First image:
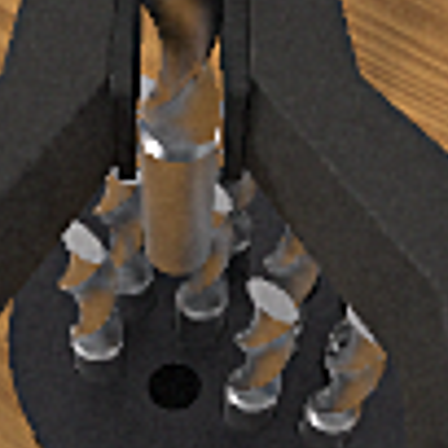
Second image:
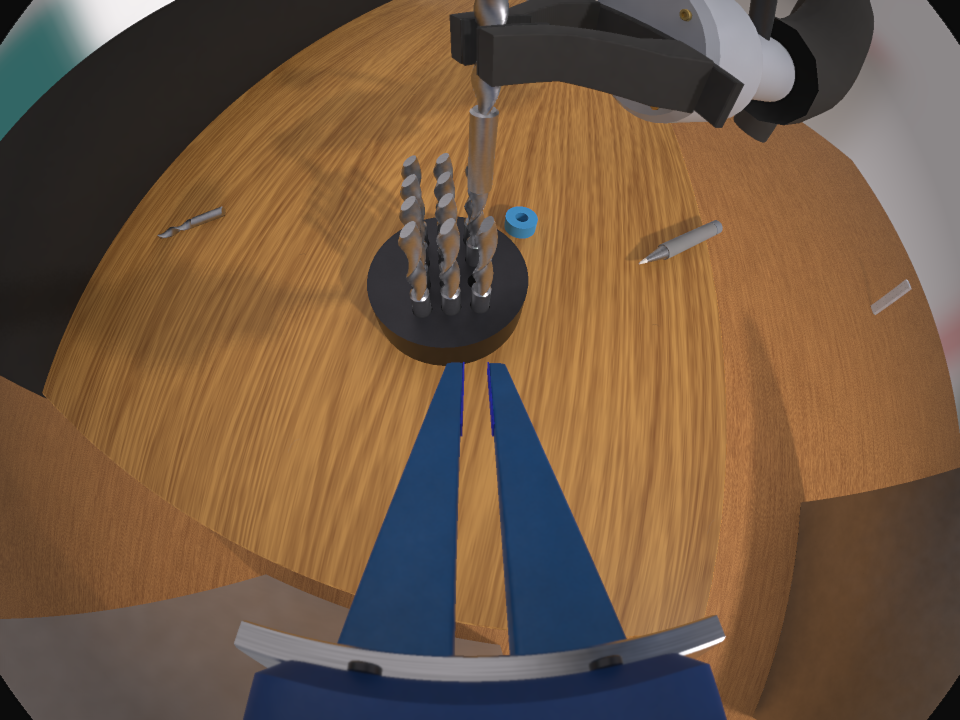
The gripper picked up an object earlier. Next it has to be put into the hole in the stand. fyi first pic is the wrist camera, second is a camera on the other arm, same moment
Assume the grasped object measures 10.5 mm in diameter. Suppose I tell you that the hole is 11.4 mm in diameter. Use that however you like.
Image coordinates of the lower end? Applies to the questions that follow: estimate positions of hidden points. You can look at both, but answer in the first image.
(177, 248)
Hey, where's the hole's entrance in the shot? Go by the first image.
(174, 386)
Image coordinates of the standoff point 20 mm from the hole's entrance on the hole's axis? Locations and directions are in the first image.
(174, 358)
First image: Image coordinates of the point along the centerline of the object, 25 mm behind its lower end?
(178, 176)
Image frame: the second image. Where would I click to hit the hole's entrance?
(477, 281)
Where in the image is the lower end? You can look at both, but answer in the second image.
(479, 188)
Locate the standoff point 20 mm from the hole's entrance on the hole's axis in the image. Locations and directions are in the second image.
(478, 260)
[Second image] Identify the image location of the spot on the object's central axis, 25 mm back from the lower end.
(482, 140)
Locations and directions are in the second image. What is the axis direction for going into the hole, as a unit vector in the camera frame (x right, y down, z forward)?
[-0.04, 0.38, 0.92]
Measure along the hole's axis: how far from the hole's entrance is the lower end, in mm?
71.9 mm
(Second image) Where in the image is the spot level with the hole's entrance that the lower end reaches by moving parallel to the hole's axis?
(474, 281)
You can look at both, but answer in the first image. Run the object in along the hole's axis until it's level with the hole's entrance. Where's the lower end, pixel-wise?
(176, 380)
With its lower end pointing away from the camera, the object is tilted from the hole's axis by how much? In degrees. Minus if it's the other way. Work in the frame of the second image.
0
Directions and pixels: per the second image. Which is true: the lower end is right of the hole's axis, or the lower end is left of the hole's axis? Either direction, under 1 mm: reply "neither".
left
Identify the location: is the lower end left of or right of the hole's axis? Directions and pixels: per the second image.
left
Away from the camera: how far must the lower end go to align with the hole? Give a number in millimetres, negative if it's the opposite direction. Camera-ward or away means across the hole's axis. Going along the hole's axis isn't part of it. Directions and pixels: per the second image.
0.5
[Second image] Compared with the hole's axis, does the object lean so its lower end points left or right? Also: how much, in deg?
0°
